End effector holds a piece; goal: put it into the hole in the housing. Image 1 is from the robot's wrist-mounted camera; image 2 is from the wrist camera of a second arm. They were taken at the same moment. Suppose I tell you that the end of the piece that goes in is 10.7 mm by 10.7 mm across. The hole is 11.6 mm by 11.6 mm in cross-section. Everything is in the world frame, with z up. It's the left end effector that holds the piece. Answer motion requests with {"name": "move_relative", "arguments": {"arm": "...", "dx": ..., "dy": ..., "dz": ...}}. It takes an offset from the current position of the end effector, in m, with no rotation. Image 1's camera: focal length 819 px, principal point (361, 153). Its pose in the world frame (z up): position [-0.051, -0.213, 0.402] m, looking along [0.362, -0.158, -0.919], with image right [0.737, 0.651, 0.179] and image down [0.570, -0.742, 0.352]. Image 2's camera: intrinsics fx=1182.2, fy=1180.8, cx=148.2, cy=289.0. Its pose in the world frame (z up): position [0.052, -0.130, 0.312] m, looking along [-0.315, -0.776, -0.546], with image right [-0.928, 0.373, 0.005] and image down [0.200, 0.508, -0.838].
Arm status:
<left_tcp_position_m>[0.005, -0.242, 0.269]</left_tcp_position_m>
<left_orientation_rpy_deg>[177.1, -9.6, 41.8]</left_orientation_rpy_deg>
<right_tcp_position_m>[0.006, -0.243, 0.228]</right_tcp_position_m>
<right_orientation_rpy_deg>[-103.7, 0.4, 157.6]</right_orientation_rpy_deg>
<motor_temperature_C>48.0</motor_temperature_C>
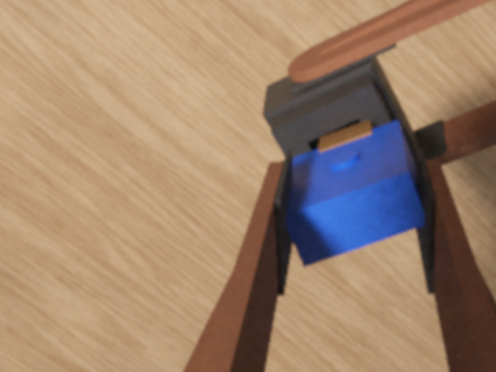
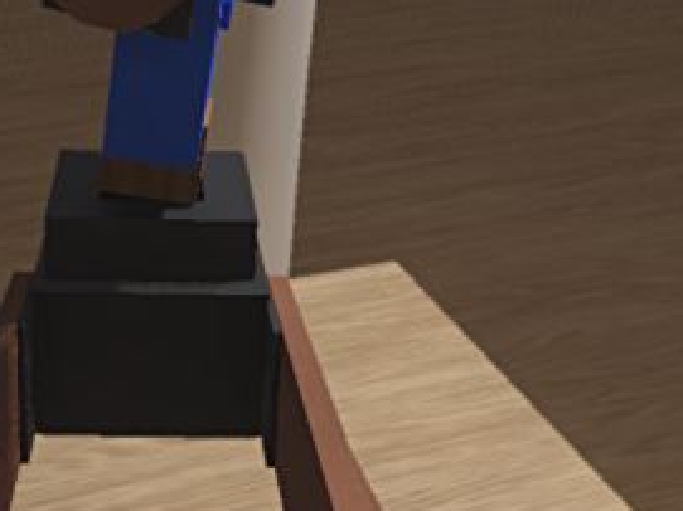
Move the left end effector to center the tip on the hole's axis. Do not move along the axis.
{"name": "move_relative", "arguments": {"arm": "left", "dx": -0.001, "dy": -0.002, "dz": 0.000}}
